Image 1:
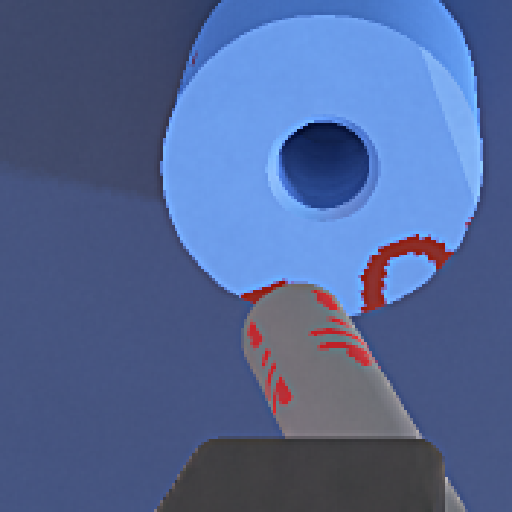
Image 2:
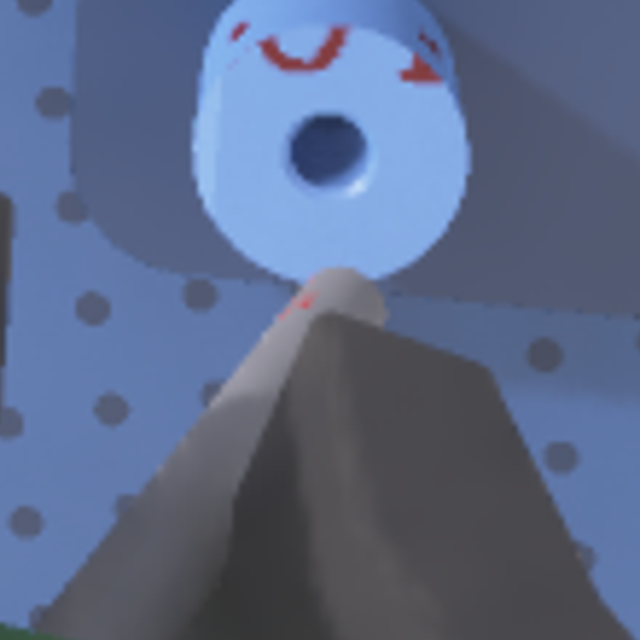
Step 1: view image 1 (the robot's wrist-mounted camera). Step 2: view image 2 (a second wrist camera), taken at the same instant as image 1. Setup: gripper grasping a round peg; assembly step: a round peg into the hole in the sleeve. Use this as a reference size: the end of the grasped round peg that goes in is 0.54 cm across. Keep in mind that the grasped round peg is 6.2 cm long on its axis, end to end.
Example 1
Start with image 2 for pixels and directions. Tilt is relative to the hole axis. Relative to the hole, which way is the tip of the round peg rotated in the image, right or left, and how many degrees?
Right, 13.6 degrees

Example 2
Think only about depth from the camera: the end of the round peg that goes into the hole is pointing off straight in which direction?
Away from the camera
